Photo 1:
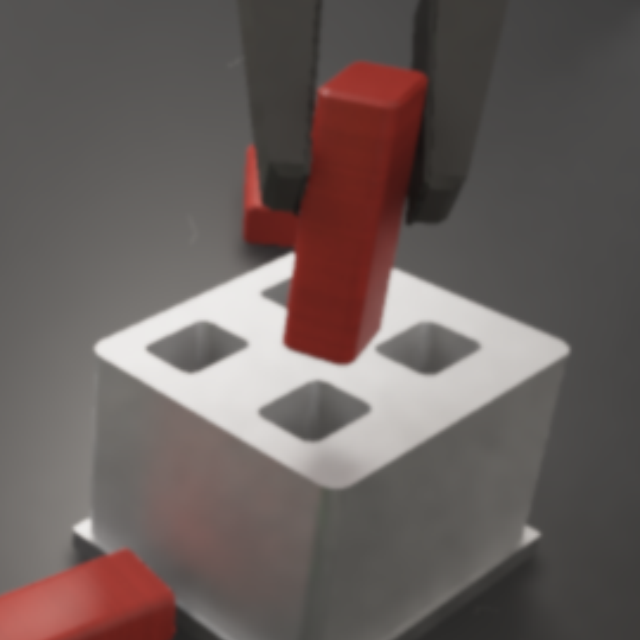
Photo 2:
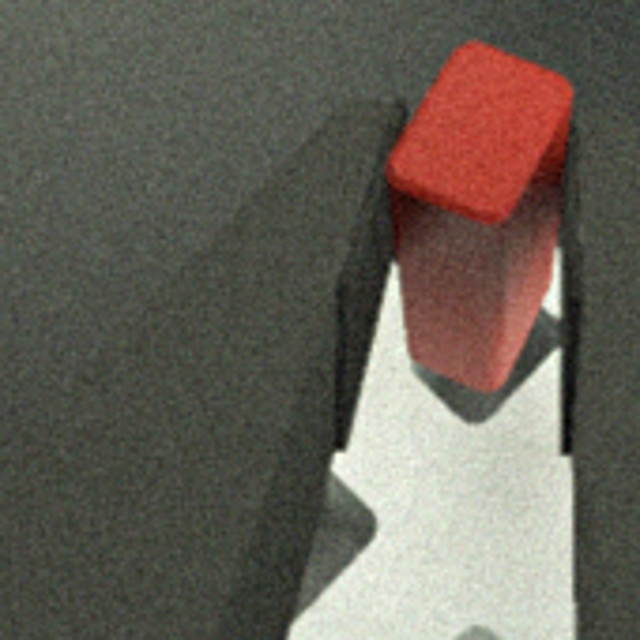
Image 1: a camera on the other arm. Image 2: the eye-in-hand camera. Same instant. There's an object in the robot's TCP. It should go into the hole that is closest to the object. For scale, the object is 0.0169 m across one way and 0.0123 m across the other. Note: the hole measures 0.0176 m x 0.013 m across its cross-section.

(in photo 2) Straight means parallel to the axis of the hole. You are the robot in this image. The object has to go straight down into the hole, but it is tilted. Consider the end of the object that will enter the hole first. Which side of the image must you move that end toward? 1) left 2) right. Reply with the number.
1
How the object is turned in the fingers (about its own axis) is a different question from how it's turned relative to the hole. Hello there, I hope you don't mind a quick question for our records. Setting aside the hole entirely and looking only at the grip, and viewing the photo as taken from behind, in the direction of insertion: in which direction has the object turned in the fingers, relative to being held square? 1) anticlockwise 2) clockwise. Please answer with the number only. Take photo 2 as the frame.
2
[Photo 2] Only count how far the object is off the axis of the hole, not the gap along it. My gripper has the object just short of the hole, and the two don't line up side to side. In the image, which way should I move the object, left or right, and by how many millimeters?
Right, 1 mm
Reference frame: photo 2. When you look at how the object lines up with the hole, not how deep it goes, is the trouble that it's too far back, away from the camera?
No
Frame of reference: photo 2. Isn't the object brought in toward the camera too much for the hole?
Yes
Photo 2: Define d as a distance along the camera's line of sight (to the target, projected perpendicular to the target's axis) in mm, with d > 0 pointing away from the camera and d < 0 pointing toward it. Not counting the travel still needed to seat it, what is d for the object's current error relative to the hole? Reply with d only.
-1
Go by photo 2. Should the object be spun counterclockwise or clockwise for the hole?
Clockwise
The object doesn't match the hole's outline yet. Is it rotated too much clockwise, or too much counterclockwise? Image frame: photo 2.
It's rotated too much counterclockwise.
